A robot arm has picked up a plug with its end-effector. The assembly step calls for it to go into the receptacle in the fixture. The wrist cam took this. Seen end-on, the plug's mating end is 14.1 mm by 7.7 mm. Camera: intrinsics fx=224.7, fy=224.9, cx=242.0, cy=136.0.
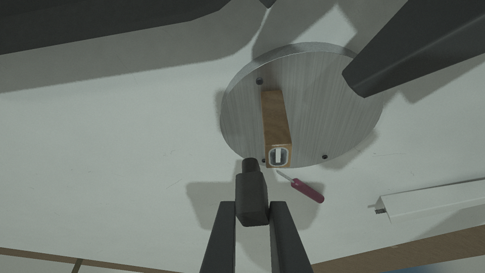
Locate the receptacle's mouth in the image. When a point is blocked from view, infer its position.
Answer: (278, 157)
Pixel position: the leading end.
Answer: (251, 165)
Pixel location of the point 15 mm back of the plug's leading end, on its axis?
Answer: (252, 193)
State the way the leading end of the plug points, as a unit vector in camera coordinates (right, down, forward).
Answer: [0.00, -0.75, 0.66]
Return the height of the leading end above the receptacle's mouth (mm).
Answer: 2.1
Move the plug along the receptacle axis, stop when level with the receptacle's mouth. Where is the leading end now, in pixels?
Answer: (251, 162)
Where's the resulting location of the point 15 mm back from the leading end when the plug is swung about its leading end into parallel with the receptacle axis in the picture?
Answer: (252, 193)
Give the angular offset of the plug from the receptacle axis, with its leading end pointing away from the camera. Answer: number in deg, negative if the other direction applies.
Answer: 0
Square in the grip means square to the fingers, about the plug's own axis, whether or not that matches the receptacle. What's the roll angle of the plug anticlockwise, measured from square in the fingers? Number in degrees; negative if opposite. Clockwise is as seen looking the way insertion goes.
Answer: 14
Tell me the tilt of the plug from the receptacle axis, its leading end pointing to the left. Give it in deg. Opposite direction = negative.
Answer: 0
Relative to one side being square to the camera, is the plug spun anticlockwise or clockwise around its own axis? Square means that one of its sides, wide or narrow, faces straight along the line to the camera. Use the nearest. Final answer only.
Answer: anticlockwise
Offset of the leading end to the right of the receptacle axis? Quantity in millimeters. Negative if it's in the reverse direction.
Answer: -13.6
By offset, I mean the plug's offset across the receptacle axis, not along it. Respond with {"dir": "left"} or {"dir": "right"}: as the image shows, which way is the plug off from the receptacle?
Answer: {"dir": "left"}
